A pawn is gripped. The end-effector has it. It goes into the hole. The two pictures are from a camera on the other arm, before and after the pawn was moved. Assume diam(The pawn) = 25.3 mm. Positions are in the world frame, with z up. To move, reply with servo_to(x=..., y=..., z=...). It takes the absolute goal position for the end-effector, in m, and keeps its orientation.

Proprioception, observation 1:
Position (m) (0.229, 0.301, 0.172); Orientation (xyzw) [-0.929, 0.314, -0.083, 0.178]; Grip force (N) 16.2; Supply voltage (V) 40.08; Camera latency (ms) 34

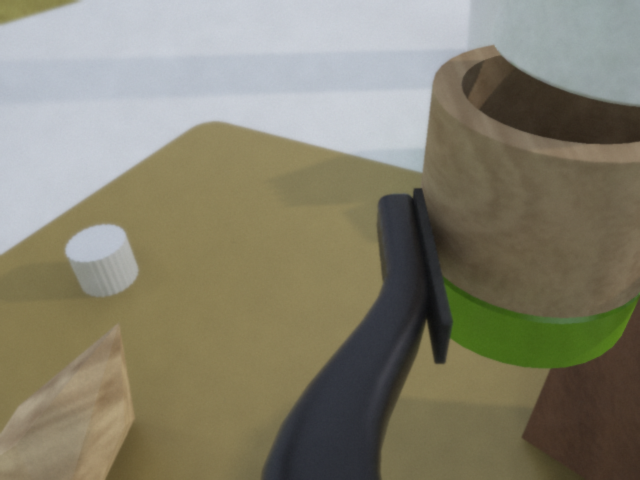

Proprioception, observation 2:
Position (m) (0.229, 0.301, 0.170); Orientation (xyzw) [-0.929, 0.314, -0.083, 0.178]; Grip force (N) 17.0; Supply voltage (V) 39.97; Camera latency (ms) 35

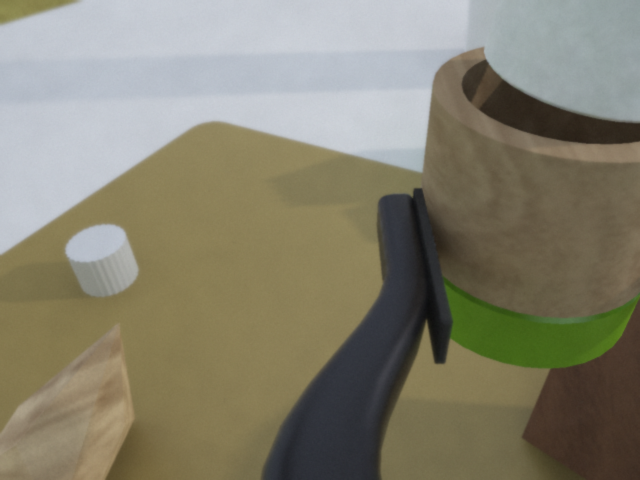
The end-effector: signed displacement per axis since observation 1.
(0.000, 0.000, -0.002)

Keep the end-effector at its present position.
servo_to(x=0.229, y=0.301, z=0.170)
